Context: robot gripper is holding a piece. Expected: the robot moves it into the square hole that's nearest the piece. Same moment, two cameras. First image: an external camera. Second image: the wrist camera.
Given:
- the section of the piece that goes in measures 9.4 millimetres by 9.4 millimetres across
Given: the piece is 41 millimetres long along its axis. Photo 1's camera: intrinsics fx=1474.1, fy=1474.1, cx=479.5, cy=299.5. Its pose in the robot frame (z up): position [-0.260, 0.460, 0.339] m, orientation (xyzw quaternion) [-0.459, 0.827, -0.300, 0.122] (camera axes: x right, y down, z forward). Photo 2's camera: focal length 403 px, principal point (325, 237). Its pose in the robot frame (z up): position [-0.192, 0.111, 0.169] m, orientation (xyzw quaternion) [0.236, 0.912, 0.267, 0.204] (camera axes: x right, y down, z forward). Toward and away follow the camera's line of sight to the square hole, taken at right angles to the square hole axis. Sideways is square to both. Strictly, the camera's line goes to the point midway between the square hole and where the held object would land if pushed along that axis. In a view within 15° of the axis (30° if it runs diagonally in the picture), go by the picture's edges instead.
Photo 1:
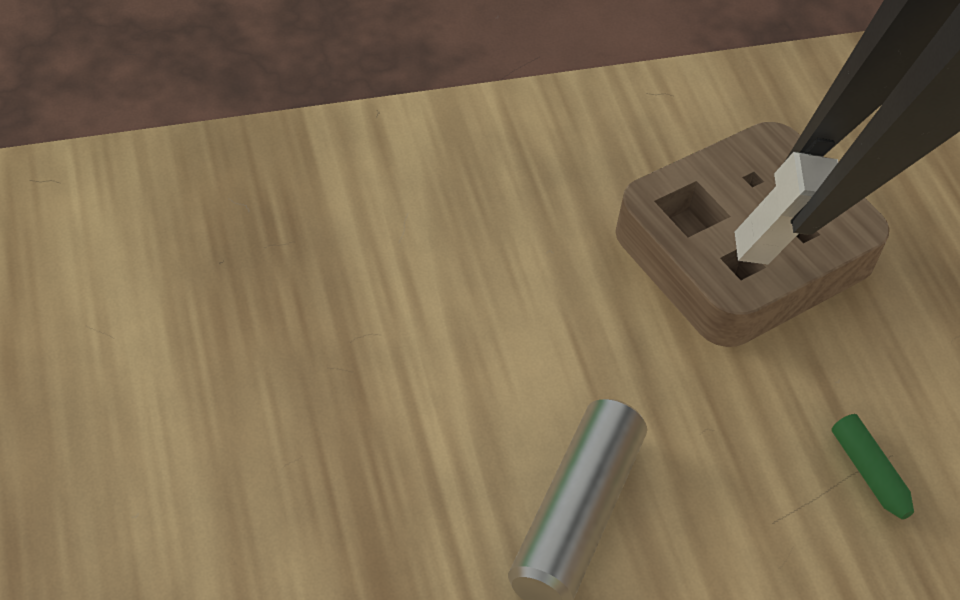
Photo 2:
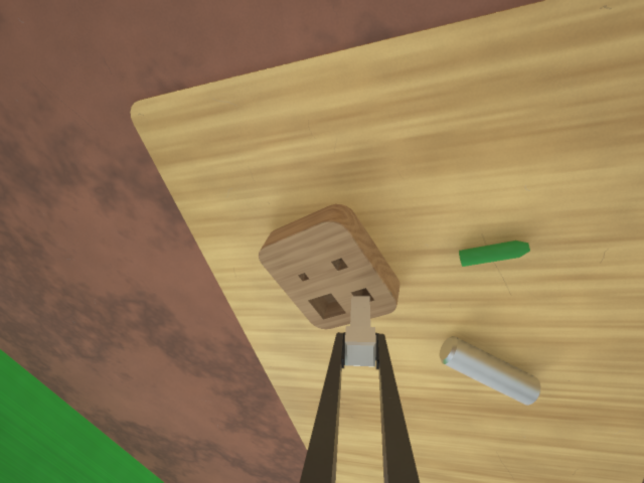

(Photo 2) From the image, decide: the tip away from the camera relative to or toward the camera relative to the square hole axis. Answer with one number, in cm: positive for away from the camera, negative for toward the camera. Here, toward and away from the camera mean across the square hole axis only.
-0.08

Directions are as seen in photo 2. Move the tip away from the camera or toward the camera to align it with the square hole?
away

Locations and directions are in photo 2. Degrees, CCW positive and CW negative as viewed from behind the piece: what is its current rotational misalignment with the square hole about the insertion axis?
-30°

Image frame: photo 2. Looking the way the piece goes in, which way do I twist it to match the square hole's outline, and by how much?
Counterclockwise, 30°

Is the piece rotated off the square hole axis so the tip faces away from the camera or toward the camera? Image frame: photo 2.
away

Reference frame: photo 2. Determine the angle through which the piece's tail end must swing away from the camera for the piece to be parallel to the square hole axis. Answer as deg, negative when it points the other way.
14

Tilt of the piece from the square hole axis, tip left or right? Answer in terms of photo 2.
left

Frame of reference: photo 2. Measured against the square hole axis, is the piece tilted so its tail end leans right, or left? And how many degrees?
right, 8°

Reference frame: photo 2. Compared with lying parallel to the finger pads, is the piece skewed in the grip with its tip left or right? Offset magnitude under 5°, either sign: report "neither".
neither
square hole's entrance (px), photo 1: (743, 262)
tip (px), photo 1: (750, 248)
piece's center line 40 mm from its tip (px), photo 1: (819, 175)
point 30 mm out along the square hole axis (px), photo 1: (766, 193)
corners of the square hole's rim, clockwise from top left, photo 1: (719, 258), (745, 245), (766, 267), (740, 280)
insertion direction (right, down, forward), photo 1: [-0.07, 0.61, 0.79]
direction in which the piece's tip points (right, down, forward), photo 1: [-0.30, 0.45, 0.84]
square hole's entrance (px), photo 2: (362, 296)
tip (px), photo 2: (360, 303)
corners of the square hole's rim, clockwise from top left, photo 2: (350, 292), (365, 287), (374, 300), (359, 304)
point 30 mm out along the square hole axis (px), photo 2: (351, 340)
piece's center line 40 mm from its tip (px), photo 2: (360, 354)
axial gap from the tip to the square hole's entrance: 0.64 cm
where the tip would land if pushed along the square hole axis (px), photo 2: (362, 295)
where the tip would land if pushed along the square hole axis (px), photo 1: (745, 262)

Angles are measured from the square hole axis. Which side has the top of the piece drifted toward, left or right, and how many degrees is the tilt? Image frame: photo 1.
Right, 16°

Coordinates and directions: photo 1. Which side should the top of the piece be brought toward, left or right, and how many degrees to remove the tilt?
Left, 16°
